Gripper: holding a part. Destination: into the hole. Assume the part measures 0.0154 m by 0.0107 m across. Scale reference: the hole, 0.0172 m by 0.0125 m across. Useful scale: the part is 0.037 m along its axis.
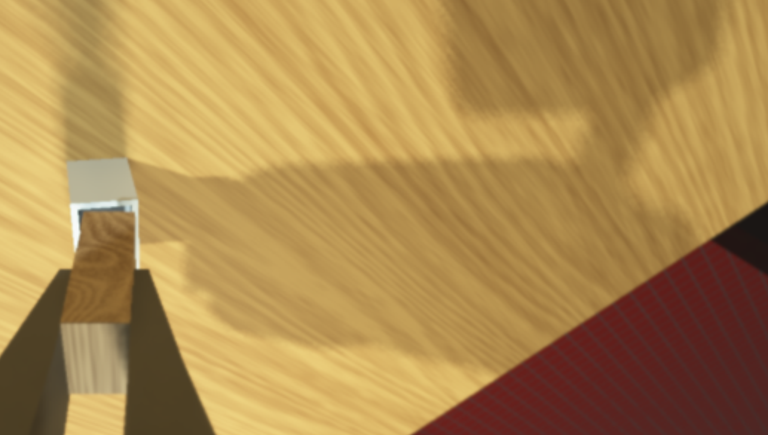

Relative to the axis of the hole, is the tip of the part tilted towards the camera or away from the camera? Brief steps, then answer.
Tip at (111, 243)
30 mm back along its center line: (101, 333)
If it were straight, that would be at (129, 341)
The difference has a component of 11.4 px towards the camera
At about 4.11 px/mm, that's 11.4 / 4.11 = 2.8 mm
Its tail end leans asin(2.8 / 30) = 5° that way, so its tip points away from the camera
Final answer: away

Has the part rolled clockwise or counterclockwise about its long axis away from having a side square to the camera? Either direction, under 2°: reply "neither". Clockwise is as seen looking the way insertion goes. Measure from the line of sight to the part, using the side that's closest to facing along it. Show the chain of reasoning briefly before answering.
Across its tip, its midline runs from (86, 243) to (136, 243)
Square to the camera, that would run from (86, 240) to (135, 246)
So it's rolled about 8° counterclockwise
Final answer: counterclockwise

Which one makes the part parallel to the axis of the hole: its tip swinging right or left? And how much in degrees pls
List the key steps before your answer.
Tip at (111, 243)
30 mm back along its center line: (101, 333)
If it were straight, that would be at (129, 341)
The difference has a component of 25.8 px left
At about 5.79 px/mm, that's 25.8 / 5.79 = 4.5 mm
Its tail end leans asin(4.5 / 30) = 9° that way, so its tip points right
Final answer: 9° left

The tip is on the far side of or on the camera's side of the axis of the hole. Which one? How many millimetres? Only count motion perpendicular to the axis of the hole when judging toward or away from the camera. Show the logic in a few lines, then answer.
Tip at (111, 243), hole at (106, 238)
Gap along the axis ≈ 10.1 mm
Pushed straight in, it lands at (106, 218)
Its miss has a component of 20.1 px towards the camera
Scale that way ≈ 3.64 px/mm
Offset = 20.1 / 3.64 = 5.5 mm
Final answer: 5.5 mm to the camera's side
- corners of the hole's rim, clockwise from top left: (77, 209), (132, 205), (133, 265), (82, 270)
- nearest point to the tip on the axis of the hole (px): (111, 264)
